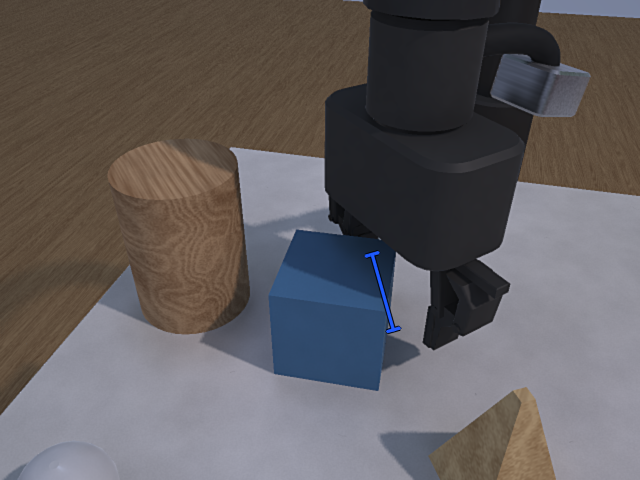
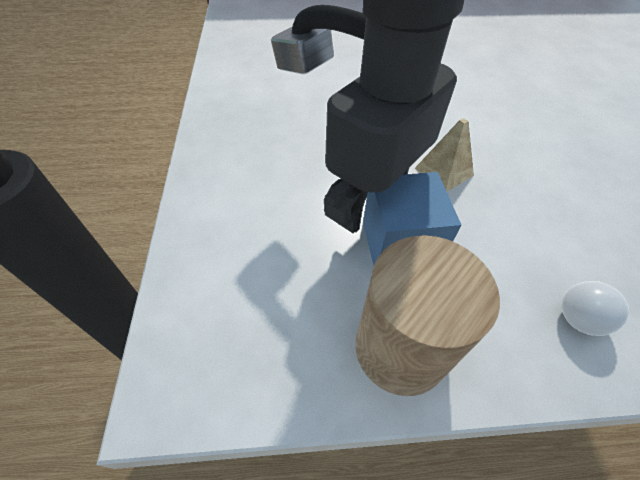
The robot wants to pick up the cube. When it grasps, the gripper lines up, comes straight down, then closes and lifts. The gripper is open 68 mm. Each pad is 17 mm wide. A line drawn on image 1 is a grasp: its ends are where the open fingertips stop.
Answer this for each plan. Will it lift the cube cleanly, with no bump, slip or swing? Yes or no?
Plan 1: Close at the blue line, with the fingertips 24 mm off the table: No
